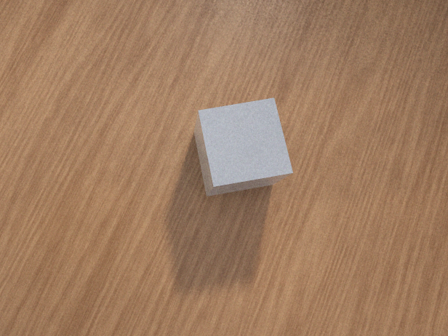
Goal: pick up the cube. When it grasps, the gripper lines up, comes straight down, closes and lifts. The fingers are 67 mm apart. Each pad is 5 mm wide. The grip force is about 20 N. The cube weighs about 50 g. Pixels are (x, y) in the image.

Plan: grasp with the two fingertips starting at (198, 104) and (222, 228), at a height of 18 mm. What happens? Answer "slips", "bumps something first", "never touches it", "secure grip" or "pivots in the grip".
secure grip
